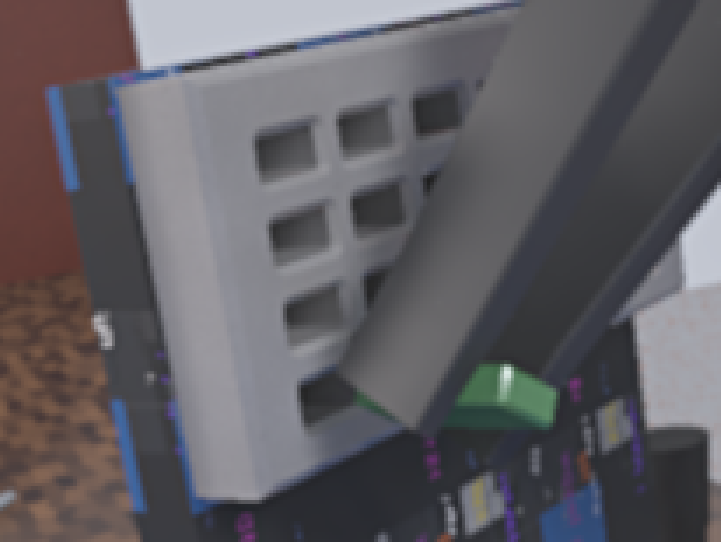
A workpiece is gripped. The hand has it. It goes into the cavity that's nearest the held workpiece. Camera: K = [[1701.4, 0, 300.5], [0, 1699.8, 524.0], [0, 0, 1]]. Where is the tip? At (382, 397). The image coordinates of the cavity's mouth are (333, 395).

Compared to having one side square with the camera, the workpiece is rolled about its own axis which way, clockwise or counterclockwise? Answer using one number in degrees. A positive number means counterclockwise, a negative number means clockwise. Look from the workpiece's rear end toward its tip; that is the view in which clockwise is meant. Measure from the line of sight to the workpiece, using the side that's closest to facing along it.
-15
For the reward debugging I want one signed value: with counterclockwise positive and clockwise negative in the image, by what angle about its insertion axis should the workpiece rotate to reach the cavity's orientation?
31°
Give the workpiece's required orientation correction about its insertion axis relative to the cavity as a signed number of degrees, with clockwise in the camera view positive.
-31°
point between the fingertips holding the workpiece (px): (419, 421)
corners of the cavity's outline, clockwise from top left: (301, 386), (357, 362), (364, 403), (308, 429)
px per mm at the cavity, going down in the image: 5.7
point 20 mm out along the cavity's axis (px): (426, 396)
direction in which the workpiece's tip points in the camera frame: [-0.76, -0.05, 0.65]
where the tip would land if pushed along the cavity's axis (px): (338, 396)
